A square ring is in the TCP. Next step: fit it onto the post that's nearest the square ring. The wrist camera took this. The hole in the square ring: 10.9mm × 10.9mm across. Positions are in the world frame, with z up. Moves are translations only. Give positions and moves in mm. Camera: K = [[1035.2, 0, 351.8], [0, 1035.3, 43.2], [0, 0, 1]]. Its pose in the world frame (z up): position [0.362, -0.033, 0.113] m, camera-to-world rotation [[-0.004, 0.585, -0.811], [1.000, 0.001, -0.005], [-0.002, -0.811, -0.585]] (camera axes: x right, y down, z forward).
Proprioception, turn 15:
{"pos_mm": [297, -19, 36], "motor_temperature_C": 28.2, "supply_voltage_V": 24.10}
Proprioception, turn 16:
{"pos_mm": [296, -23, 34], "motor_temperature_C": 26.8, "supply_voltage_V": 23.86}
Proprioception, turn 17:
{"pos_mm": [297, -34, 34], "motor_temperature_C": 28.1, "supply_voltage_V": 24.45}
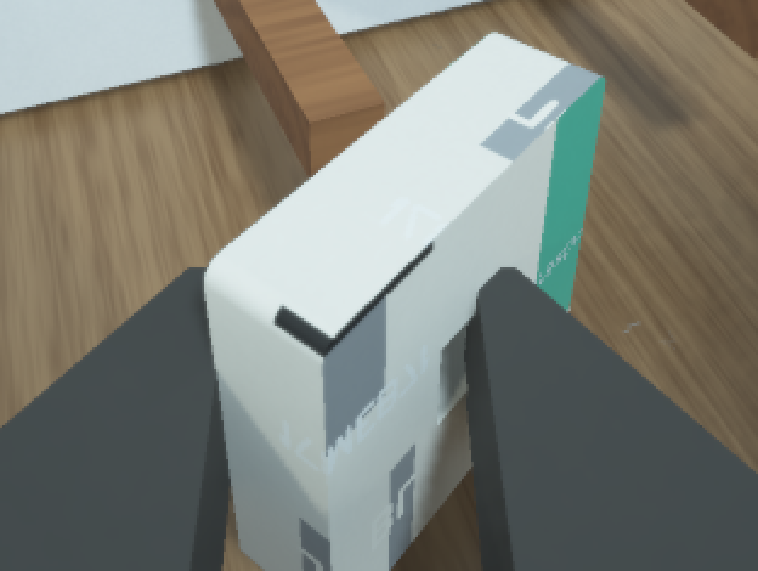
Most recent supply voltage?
24.45 V

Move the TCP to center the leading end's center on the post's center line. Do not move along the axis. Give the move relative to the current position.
[-2, 6, 0]

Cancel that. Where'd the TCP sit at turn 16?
[296, -23, 34]
